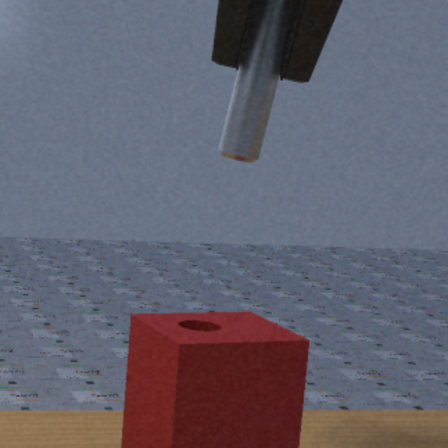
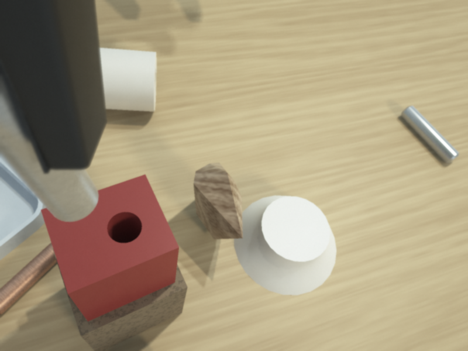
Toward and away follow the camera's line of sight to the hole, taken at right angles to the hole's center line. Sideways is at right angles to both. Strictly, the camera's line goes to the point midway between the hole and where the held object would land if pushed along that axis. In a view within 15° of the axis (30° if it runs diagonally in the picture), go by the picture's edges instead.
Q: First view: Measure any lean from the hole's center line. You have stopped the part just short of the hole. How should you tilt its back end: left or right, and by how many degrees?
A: Left, 8.9°
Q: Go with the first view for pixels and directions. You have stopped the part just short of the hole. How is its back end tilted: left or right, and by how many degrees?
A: Right, 8.9°
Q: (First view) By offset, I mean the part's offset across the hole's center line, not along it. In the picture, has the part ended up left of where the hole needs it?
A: No
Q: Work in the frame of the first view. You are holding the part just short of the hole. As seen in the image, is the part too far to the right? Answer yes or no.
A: Yes
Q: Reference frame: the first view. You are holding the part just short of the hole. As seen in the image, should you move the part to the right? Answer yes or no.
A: No
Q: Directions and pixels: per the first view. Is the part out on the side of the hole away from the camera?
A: Yes
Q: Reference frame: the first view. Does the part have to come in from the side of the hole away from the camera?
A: Yes
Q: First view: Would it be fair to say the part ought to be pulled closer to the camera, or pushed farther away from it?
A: pulled
